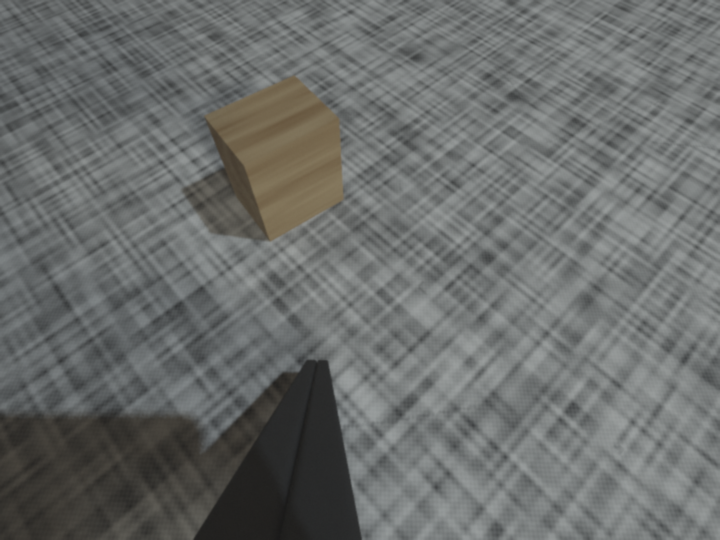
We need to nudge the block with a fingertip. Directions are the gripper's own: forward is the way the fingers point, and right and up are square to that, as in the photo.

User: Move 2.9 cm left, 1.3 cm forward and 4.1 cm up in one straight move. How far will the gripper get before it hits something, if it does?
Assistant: All the way

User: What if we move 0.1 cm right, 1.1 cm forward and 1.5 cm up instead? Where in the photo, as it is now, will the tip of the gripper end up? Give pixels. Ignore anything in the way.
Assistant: (326, 302)

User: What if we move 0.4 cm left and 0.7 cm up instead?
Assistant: (299, 354)

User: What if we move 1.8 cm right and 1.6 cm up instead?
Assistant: (400, 321)

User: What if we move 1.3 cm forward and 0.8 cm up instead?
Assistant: (322, 321)
